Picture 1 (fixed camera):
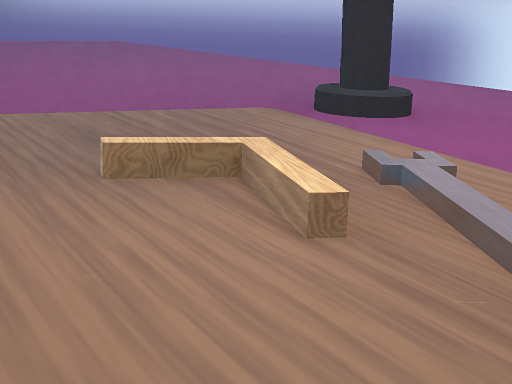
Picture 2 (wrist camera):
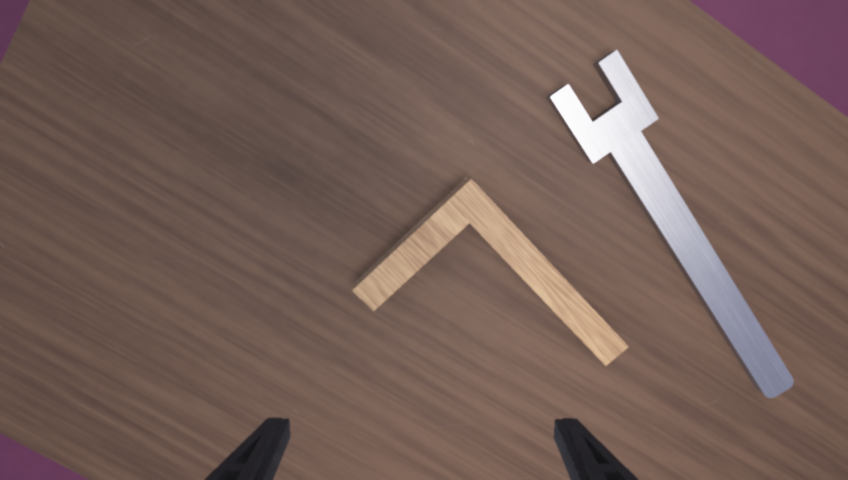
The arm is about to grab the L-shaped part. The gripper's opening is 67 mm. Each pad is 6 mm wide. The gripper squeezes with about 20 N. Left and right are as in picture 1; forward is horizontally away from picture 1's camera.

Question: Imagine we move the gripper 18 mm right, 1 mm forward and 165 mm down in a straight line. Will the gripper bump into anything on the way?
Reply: No
